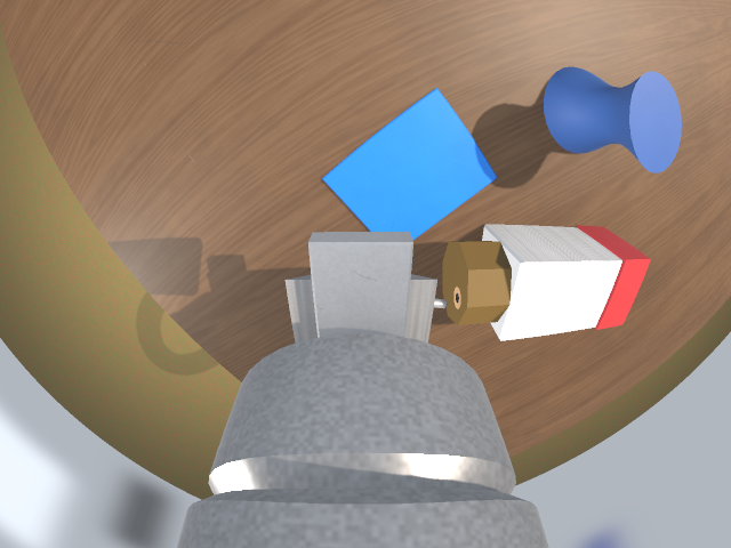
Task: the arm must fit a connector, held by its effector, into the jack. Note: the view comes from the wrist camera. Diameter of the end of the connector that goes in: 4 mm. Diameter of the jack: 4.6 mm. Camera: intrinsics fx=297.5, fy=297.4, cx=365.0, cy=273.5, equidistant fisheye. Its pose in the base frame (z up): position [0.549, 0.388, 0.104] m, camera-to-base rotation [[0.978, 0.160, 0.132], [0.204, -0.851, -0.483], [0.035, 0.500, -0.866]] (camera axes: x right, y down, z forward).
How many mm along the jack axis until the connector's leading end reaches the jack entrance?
5.3 mm

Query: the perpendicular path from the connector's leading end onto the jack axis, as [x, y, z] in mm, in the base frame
[-0.5, 2.4, -0.9]

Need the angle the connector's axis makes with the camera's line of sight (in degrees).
68°

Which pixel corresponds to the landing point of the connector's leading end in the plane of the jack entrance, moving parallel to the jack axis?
(457, 303)

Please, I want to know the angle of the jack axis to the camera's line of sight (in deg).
71°

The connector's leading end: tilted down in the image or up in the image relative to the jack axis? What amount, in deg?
Unclear from this view: somewhere between 20° up and 12° down. A closer look or another angle would help.

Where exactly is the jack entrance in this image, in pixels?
(457, 297)

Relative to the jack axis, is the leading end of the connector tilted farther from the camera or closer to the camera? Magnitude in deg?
Hard to tell from this view: probably between 18° closer and 14° farther. A closer look or another angle would help.

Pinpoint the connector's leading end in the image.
(445, 304)

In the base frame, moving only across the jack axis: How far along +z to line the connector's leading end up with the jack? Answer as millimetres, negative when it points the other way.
-0.9

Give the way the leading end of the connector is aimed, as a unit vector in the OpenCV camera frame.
[0.99, 0.12, 0.11]
